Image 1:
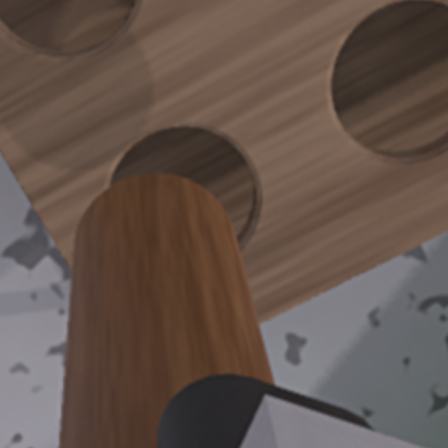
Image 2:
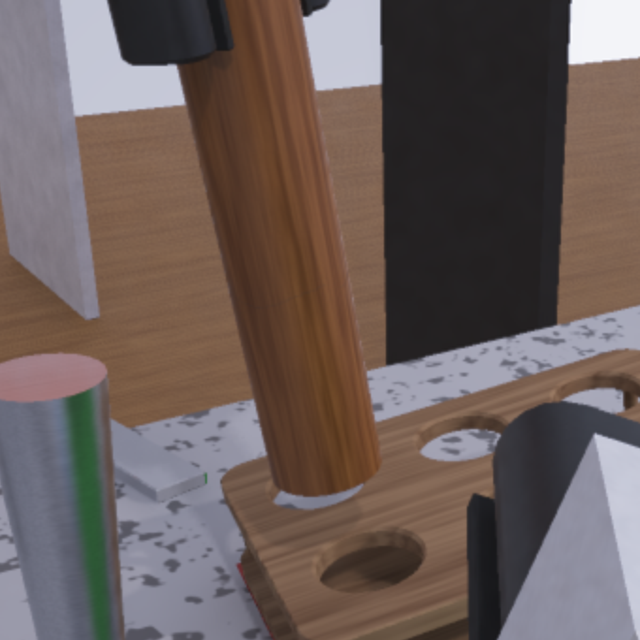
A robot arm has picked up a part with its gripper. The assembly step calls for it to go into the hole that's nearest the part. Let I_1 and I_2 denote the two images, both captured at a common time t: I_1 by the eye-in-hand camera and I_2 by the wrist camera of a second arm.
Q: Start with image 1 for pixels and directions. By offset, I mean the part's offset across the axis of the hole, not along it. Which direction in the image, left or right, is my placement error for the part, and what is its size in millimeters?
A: Left, 6 mm
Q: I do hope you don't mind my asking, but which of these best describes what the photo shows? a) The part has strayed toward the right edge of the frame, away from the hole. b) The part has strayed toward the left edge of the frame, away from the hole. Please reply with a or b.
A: b
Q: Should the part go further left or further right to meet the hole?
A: right
